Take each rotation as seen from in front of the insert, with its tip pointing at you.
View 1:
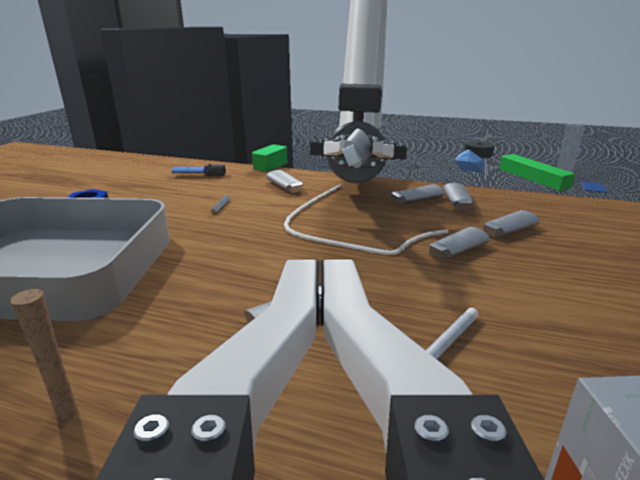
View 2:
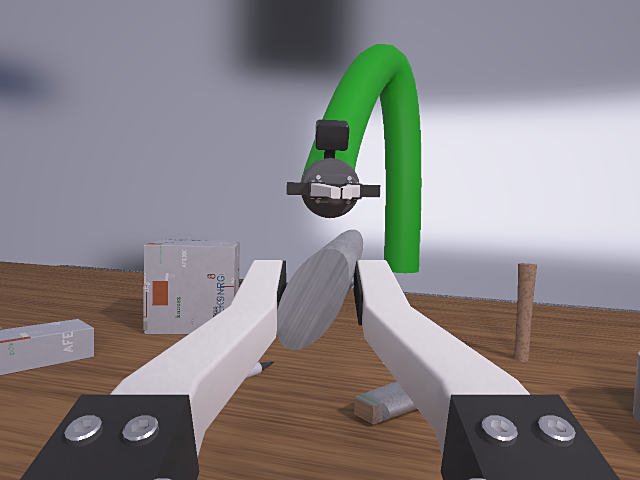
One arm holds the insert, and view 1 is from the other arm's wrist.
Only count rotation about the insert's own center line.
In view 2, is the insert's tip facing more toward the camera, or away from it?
away
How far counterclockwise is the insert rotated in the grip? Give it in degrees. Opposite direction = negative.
+27.9
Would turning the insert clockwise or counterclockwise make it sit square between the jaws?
clockwise
